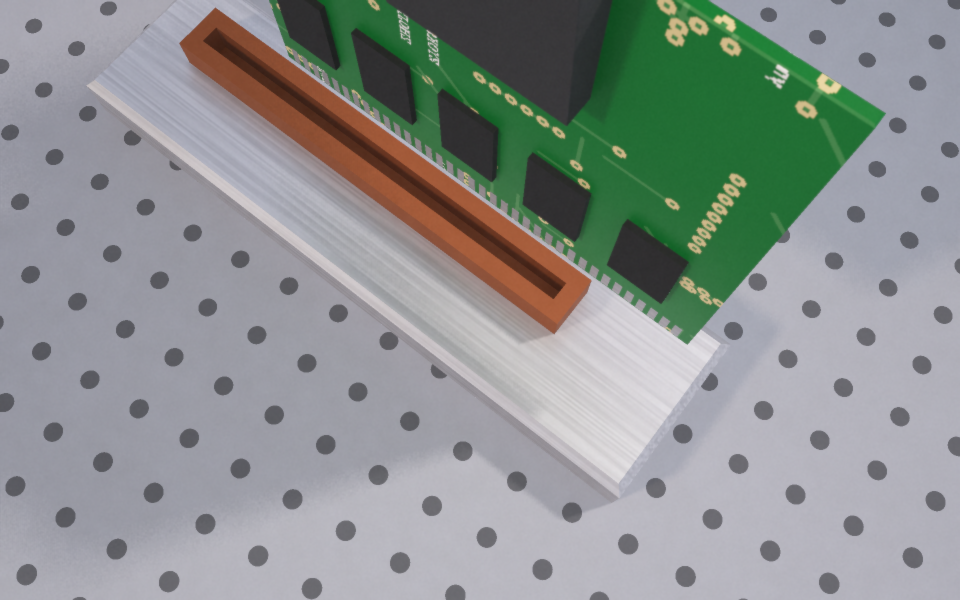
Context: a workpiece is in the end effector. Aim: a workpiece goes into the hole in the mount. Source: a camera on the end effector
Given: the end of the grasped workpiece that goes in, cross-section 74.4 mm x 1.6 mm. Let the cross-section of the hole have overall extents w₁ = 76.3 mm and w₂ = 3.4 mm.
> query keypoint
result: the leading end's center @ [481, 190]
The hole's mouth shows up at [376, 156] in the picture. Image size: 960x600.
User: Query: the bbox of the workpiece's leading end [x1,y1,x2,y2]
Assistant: [296, 55, 684, 338]
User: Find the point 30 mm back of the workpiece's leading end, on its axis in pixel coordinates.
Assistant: [482, 83]
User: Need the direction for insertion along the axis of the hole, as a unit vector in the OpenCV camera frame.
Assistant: [0.00, 0.30, 0.95]
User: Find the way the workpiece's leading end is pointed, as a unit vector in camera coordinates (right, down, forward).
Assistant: [0.00, 0.30, 0.95]
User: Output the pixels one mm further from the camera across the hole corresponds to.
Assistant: 5.4
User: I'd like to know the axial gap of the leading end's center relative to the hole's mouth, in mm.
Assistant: 15 mm
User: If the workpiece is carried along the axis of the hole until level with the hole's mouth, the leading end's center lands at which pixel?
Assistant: [481, 227]
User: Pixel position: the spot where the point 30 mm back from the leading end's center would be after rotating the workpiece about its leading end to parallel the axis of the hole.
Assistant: [482, 83]
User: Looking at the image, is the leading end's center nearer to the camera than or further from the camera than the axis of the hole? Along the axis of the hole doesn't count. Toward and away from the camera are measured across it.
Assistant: nearer
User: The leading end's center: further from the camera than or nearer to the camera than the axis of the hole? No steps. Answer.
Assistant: nearer
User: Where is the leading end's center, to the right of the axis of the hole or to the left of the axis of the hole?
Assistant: right
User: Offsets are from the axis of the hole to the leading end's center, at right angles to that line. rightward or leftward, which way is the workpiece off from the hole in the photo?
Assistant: rightward
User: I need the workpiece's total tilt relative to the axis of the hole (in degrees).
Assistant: 0.0°
